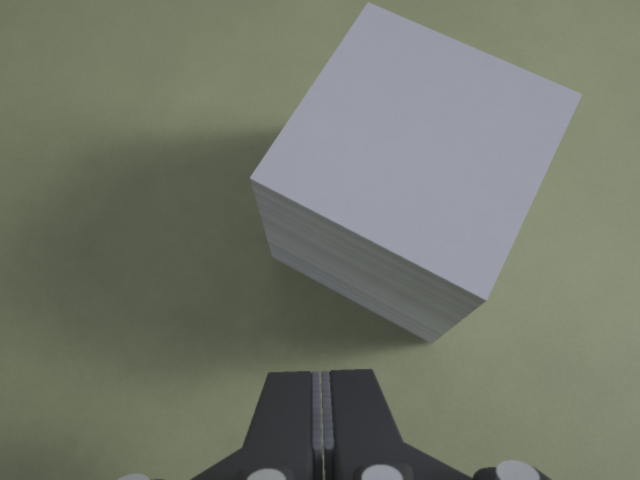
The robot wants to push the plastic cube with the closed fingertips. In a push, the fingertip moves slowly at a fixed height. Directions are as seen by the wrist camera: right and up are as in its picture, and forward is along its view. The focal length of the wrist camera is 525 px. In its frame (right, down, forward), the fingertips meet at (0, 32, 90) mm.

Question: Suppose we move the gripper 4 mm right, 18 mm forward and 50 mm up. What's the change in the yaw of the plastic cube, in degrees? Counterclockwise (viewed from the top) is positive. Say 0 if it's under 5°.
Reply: -30

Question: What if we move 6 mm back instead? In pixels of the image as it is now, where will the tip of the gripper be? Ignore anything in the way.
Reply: (322, 437)

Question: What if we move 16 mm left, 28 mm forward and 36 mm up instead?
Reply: (249, 220)

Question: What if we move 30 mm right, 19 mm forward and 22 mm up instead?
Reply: (465, 288)

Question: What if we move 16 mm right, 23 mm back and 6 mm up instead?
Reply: (447, 438)

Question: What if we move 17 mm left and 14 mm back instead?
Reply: (204, 457)
